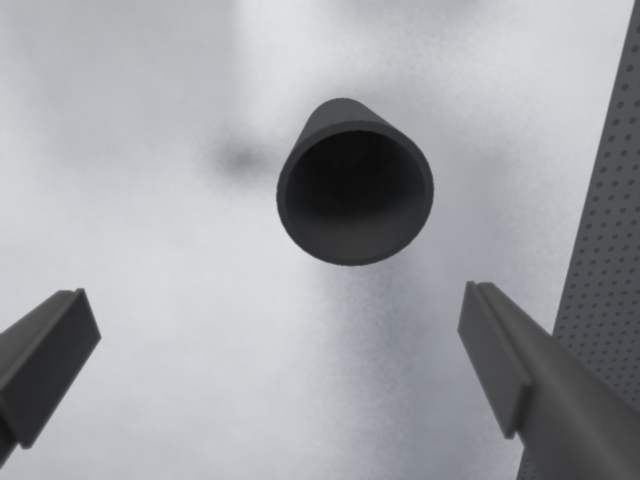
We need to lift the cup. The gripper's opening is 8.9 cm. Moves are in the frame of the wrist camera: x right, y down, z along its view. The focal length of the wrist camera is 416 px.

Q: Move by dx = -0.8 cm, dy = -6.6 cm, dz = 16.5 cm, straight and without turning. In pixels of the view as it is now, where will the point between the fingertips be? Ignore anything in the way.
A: (291, 163)

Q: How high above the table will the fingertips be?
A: -1.3 cm

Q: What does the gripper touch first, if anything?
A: The cup

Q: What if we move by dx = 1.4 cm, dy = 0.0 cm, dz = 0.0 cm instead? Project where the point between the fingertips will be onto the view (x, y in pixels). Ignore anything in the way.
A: (333, 309)

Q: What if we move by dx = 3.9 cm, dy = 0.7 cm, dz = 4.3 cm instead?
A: (402, 309)

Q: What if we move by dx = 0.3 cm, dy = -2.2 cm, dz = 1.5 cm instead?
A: (294, 221)

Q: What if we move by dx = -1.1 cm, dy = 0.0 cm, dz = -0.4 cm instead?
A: (229, 312)
